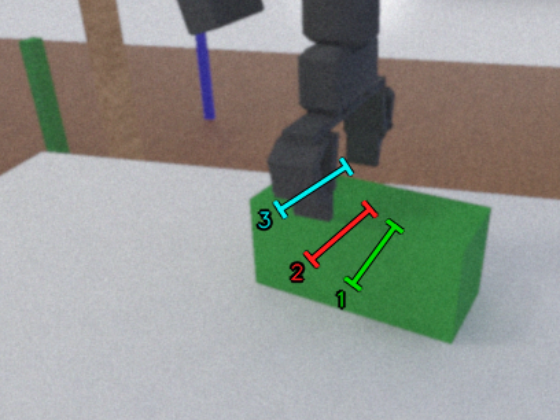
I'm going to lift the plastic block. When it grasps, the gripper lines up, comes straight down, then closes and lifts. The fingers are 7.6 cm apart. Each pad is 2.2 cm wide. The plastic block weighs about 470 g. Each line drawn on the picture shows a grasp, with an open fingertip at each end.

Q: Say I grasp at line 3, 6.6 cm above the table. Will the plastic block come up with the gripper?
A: No.
